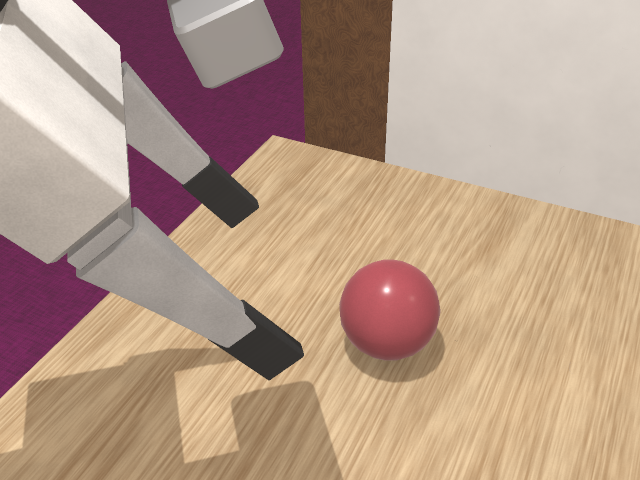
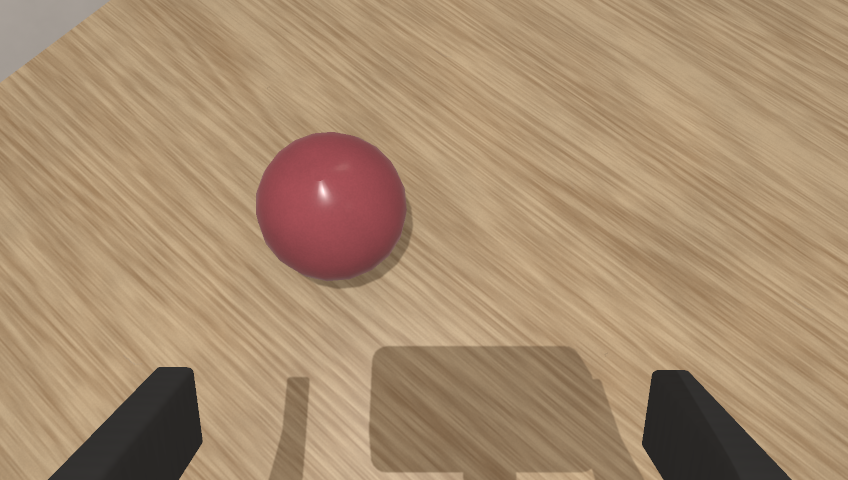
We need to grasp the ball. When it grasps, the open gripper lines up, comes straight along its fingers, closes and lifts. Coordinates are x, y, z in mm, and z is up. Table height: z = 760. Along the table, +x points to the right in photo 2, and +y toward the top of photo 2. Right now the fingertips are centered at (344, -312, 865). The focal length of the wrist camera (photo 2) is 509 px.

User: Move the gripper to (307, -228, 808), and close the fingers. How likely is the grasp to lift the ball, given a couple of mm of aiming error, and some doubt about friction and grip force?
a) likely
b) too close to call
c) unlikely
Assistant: b

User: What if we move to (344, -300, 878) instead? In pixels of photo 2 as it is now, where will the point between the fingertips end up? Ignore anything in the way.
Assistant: (422, 343)

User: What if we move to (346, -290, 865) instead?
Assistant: (427, 305)

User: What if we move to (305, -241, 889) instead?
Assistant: (241, 58)

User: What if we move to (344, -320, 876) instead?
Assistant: (422, 451)

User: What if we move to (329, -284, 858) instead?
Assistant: (359, 286)

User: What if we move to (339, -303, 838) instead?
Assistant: (402, 371)

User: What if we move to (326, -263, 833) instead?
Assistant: (364, 239)

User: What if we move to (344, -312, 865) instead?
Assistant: (422, 407)
